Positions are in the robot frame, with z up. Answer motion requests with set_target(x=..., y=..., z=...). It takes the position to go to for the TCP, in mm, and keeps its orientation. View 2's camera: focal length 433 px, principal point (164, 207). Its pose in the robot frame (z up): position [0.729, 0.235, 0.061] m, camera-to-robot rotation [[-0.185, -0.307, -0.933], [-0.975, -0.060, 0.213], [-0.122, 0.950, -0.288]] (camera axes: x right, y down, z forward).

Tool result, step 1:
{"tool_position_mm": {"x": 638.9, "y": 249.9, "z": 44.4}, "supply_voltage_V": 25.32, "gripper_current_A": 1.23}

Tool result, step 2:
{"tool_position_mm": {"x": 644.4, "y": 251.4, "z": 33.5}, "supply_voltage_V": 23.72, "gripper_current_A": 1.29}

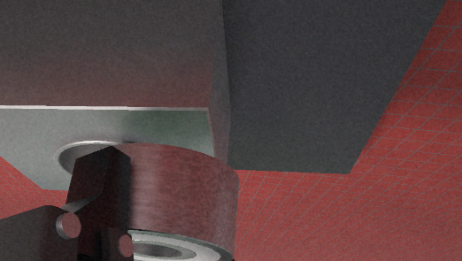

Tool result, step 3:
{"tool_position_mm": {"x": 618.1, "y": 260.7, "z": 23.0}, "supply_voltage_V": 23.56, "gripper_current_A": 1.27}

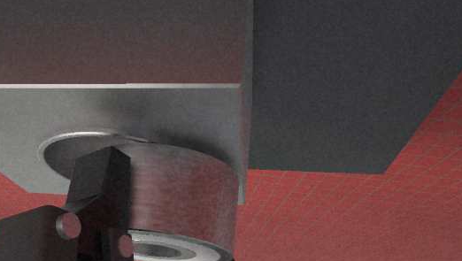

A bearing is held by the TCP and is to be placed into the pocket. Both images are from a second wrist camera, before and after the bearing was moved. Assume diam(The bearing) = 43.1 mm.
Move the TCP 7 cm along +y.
set_target(x=618.1, y=330.7, z=23.0)
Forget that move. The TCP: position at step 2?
{"x": 644.4, "y": 251.4, "z": 33.5}
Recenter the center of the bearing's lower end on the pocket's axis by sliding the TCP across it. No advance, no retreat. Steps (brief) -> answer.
Now at {"x": 618.1, "y": 260.7, "z": 23.0}
Move by {"x": 1.4, "y": 12.0, "z": 0.0}
x: 618.1 + 1.4 = 619.5
y: 260.7 + 12.0 = 272.7
z: 23.0 + 0.0 = 23.0
Answer: set_target(x=619.5, y=272.7, z=23.0)
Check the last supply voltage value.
23.56 V
